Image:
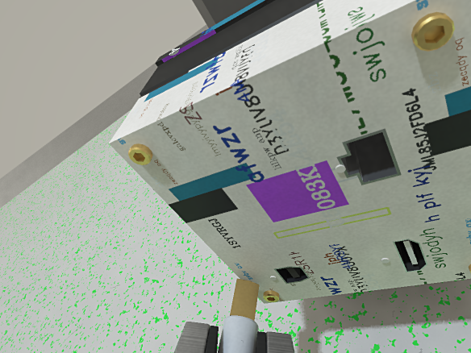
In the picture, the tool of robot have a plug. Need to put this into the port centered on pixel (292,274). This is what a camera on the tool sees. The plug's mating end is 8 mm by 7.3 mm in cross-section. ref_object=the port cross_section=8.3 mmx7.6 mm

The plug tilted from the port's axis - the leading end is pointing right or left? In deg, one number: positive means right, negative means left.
+3
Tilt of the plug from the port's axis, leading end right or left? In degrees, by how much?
Right, 3°
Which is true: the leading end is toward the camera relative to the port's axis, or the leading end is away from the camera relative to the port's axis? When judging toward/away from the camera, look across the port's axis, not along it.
Away
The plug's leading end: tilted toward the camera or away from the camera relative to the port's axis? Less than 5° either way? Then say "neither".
neither
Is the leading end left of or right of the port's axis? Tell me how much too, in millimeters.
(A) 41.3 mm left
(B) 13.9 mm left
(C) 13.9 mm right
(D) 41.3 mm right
B
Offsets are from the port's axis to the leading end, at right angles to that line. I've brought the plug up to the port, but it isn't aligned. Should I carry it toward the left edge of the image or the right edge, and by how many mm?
The right edge, 13.9 mm
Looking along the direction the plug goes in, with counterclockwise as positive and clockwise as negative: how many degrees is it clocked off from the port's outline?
-32°
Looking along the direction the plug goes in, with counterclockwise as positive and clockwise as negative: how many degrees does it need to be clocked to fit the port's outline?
32°
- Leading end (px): (247, 286)
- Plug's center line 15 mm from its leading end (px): (239, 334)
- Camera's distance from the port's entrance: 10.8 cm
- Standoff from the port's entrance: 1.7 mm
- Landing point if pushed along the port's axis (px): (248, 281)
